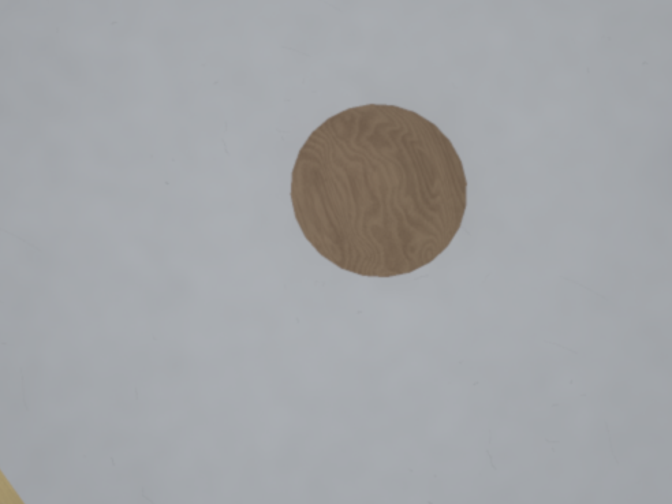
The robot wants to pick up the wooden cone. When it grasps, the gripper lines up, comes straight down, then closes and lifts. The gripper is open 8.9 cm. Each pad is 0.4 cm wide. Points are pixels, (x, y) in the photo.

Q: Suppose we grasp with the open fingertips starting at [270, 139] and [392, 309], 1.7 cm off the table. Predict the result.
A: The fingers miss it, and close on air.
